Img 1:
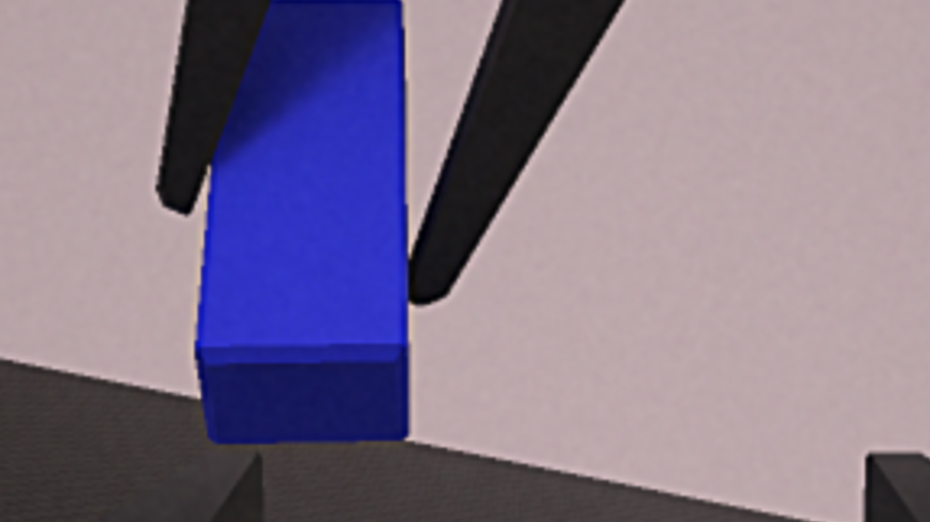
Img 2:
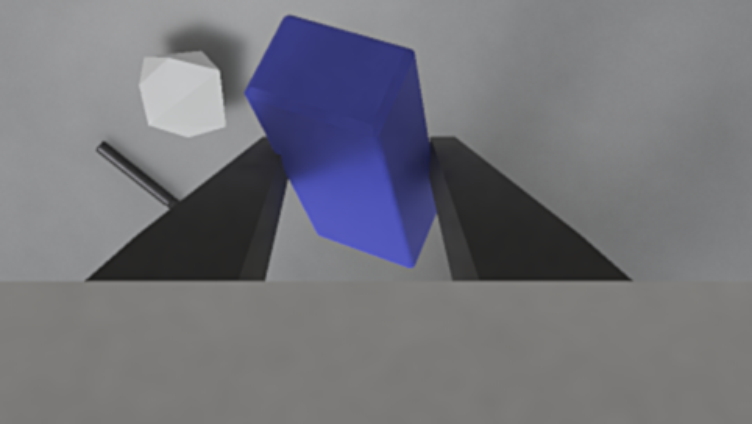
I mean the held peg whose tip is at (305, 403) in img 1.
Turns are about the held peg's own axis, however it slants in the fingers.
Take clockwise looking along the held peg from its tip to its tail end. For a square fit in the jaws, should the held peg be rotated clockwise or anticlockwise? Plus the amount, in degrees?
23° clockwise
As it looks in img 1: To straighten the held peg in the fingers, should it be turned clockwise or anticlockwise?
Clockwise
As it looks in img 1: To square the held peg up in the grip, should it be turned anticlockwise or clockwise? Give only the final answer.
Clockwise
